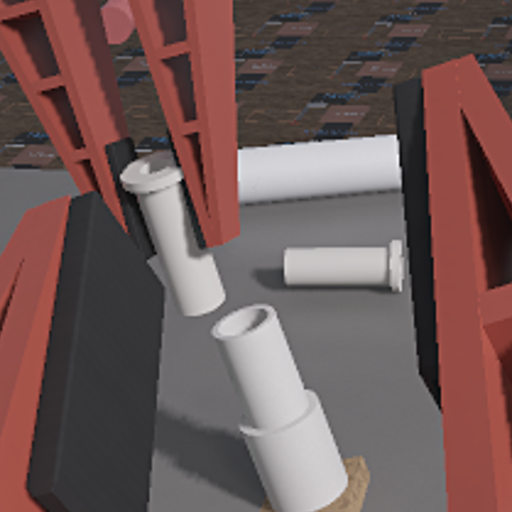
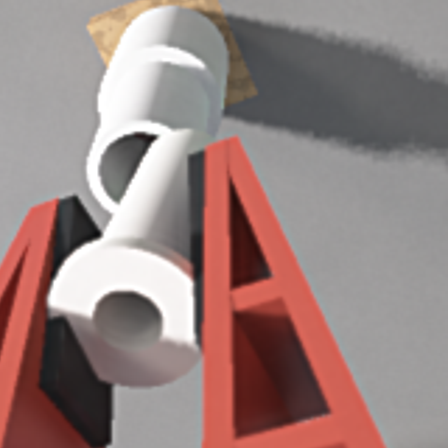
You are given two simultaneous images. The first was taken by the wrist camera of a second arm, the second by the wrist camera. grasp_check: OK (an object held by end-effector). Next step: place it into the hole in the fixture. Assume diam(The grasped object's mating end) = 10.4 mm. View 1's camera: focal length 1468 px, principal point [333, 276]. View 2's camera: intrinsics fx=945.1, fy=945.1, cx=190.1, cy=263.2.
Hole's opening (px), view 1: [243, 321]
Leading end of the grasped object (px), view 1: [200, 302]
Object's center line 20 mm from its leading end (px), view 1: [171, 216]
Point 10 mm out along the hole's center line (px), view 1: [226, 279]
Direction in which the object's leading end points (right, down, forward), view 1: [0.24, 0.86, 0.45]
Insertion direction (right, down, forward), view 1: [0.31, 0.87, 0.39]
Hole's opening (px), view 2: [142, 173]
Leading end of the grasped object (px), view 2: [190, 172]
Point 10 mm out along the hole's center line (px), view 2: [132, 211]
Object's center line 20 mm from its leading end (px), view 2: [154, 257]
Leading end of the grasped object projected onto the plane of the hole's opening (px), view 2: [193, 149]
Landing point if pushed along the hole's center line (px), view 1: [211, 329]
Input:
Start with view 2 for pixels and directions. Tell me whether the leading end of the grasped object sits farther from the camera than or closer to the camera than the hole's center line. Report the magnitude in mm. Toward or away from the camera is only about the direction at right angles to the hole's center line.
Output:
4.6 mm closer
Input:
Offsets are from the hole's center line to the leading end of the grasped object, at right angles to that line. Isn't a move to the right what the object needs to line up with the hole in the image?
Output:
No
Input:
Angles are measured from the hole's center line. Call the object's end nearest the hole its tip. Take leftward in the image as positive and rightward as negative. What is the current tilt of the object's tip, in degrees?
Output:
-6°
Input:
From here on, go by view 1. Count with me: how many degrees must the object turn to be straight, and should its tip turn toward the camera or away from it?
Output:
5 degrees, toward the camera.
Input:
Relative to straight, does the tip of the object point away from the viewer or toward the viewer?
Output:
away
